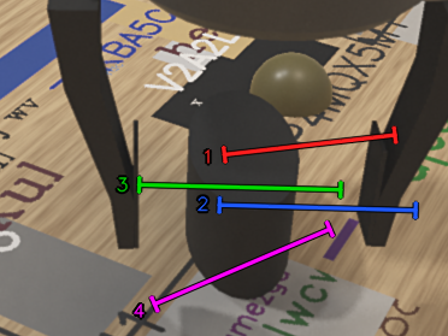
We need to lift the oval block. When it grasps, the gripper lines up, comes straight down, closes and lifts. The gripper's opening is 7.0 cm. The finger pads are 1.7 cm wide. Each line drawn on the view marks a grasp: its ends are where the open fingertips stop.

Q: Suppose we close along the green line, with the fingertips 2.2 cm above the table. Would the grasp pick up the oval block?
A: Yes
